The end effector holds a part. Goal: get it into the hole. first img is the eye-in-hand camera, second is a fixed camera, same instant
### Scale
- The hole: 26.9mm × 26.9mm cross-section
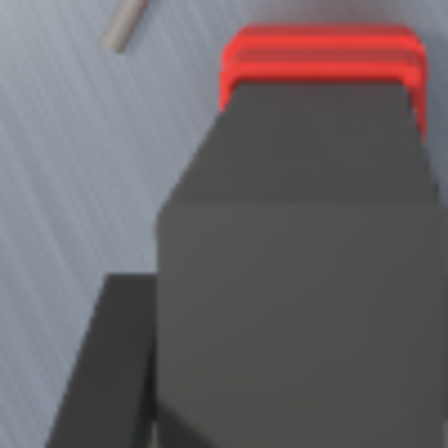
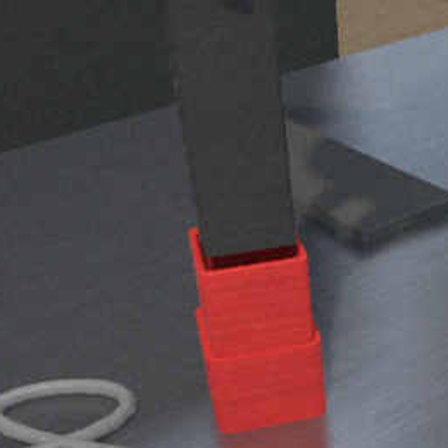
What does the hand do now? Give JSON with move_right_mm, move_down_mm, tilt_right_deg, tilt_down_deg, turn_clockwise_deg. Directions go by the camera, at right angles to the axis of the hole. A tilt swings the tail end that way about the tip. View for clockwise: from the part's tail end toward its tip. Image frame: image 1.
{"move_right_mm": -0.1, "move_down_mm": -0.1, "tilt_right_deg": 0, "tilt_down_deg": 0, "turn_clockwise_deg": 0}
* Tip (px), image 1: x=320, y=169
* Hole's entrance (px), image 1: x=320, y=164
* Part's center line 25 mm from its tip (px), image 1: x=317, y=200
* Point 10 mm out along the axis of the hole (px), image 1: x=319, y=176
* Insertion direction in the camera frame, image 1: [0.00, -0.09, 1.00]
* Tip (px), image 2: x=244, y=231
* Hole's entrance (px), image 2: x=245, y=242
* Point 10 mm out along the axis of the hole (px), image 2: x=241, y=211
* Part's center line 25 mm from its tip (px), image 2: x=234, y=149
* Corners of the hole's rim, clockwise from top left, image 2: x=195, y=230, x=282, y=217, x=299, y=255, x=206, y=270
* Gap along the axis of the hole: 3.6 mm
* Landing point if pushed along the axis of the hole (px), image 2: x=246, y=242
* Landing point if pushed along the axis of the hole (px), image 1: x=321, y=165
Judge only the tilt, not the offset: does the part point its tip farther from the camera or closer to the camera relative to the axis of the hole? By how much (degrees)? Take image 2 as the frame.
0.2° closer
